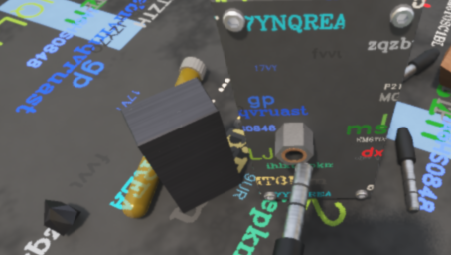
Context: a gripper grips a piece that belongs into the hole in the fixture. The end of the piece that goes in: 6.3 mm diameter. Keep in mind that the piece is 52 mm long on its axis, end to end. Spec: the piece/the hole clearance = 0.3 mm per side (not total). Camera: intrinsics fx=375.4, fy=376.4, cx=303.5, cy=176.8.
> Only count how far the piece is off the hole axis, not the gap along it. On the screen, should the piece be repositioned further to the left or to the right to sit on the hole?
It should be repositioned further to the left.
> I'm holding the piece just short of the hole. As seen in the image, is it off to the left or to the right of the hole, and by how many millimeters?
To the right, 3.9 mm
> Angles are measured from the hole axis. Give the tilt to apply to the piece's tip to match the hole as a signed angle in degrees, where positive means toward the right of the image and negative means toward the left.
-10°
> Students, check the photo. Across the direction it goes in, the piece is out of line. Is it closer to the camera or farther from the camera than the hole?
Closer
